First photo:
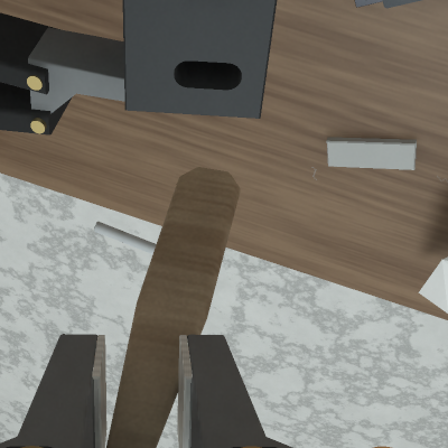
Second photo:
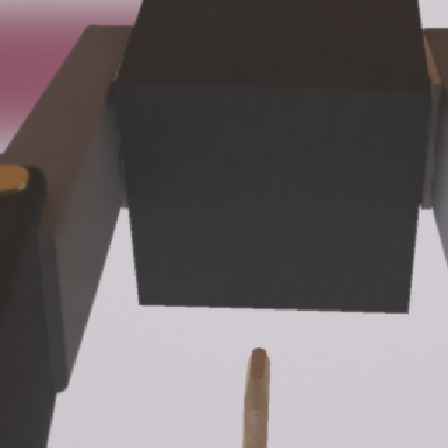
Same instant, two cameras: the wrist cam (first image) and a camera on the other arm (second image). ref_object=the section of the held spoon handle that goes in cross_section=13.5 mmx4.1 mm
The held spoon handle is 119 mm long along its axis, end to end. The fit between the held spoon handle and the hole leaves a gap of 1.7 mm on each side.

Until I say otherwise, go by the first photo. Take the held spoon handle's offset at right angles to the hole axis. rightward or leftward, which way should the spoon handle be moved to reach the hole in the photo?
leftward

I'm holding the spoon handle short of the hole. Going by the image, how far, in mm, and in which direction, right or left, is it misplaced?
3 mm, right

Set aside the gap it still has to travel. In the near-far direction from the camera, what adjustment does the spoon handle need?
Move it farther from the camera.

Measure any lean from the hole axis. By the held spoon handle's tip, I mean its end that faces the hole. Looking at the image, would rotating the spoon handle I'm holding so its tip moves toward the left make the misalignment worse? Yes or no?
No
